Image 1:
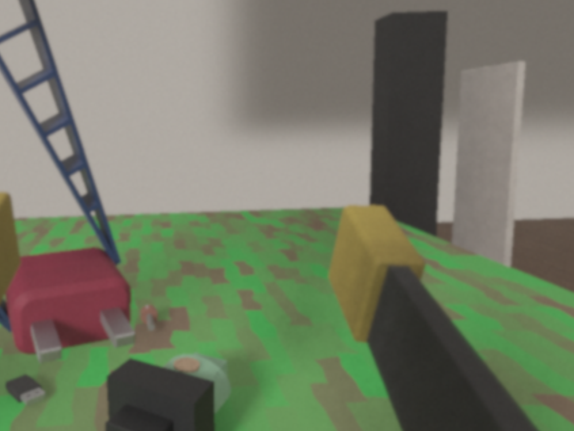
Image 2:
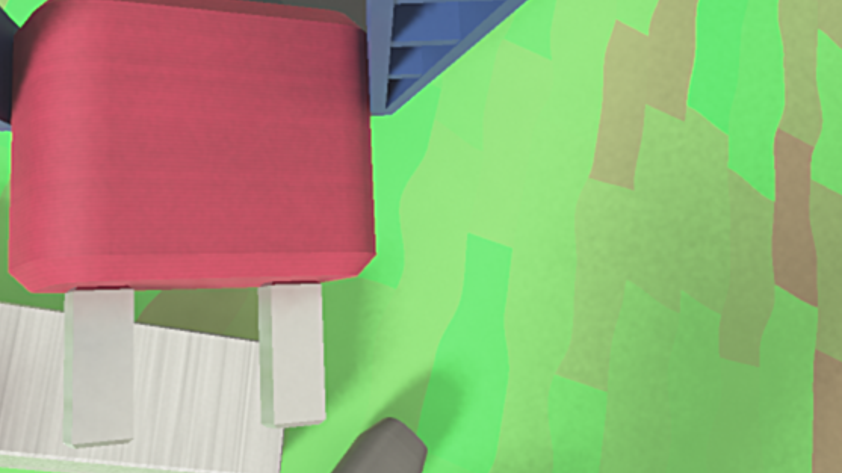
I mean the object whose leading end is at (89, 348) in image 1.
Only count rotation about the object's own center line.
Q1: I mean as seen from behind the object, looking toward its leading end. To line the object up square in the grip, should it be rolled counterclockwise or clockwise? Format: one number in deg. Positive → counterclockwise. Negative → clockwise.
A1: -27
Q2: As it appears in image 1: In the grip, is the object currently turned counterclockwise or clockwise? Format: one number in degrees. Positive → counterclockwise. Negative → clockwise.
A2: -27
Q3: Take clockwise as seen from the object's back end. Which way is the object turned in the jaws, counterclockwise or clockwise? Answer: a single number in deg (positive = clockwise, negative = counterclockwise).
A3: -27
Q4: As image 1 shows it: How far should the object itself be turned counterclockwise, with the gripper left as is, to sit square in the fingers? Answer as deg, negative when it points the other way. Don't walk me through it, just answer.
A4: +27
